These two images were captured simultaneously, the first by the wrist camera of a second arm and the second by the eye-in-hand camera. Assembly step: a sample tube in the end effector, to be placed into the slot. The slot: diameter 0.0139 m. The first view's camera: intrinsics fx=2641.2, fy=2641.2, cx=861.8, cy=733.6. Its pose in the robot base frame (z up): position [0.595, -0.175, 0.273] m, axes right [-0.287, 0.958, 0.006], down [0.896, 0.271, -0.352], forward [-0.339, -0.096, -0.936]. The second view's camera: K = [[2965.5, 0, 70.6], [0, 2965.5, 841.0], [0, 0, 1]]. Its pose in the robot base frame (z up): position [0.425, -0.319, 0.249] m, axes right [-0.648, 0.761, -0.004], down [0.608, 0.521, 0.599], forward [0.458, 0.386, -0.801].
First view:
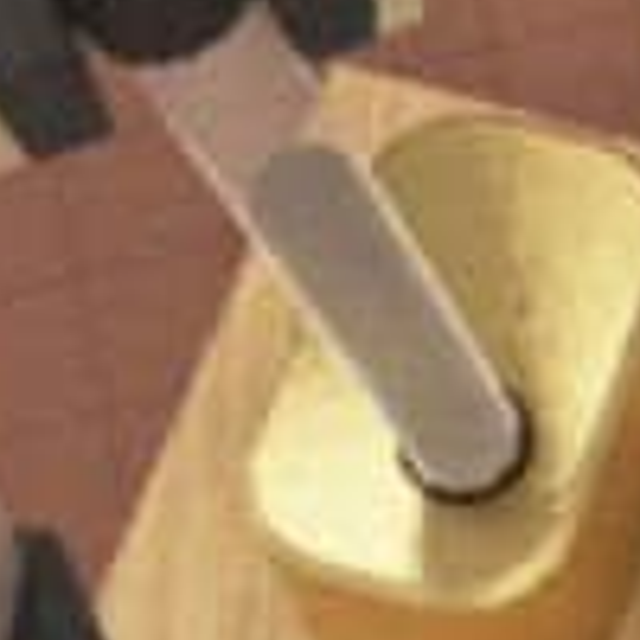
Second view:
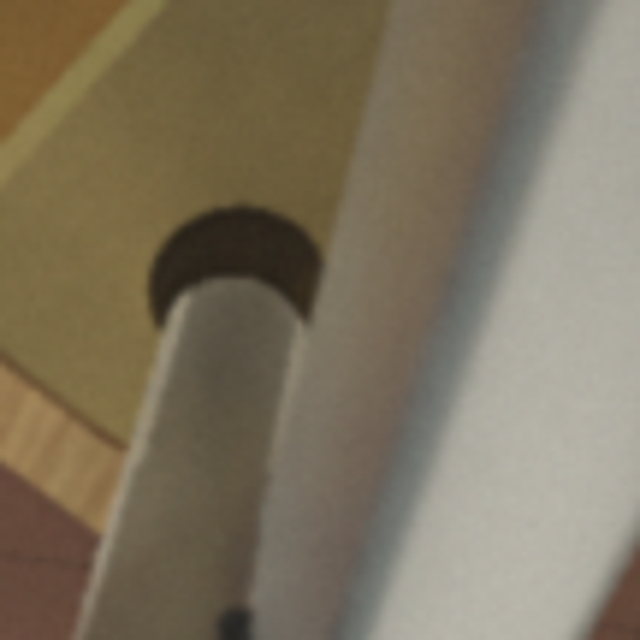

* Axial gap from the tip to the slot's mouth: 3.5 mm
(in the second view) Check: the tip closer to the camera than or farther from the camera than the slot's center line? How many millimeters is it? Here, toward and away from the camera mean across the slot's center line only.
Farther, 2.2 mm
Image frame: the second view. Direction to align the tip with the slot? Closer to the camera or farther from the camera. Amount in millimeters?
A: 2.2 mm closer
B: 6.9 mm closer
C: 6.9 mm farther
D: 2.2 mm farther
A
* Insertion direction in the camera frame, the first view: [-0.01, 0.35, 0.94]
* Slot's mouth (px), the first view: (465, 440)
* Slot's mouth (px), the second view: (237, 290)
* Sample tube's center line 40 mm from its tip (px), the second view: (172, 601)
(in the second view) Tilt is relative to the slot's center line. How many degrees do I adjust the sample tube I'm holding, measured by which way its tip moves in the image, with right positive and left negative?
-8°
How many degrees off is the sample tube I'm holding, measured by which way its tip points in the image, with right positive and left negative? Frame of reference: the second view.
8°
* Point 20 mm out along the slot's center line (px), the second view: (249, 417)
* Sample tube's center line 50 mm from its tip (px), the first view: (285, 166)
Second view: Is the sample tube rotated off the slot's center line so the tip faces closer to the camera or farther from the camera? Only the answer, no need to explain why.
Farther
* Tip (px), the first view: (467, 443)
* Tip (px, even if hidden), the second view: (236, 338)
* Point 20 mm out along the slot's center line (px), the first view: (435, 338)
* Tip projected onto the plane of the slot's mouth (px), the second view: (234, 317)
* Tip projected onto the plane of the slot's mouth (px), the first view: (472, 460)
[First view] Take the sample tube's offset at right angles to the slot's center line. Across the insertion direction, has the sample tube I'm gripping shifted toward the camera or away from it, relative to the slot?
It has shifted toward the camera.
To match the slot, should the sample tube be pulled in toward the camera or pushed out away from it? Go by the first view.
Pushed out
